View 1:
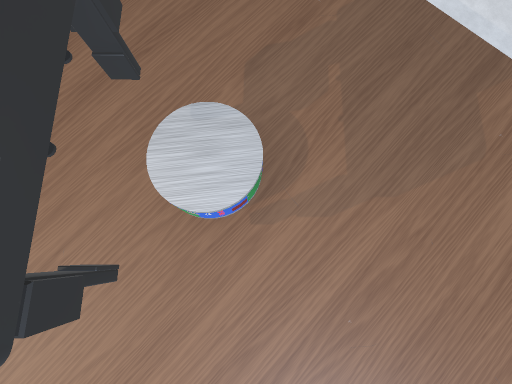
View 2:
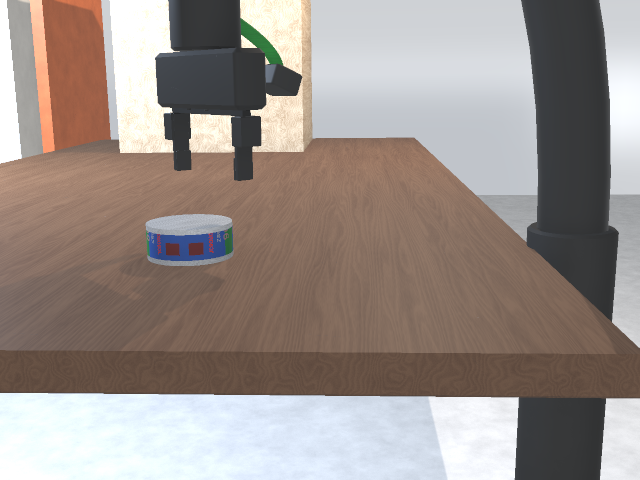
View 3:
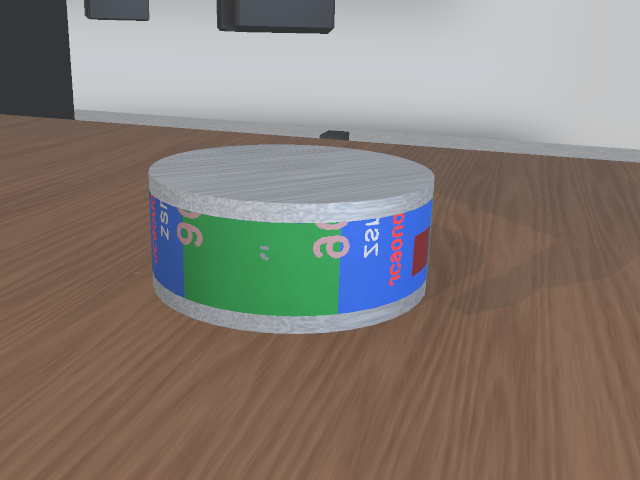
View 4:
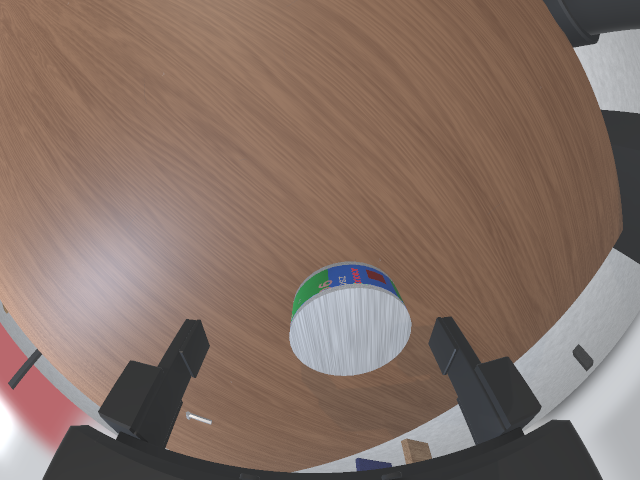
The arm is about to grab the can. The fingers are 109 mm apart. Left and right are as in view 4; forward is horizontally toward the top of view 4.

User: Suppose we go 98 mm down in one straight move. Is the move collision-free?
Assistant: No
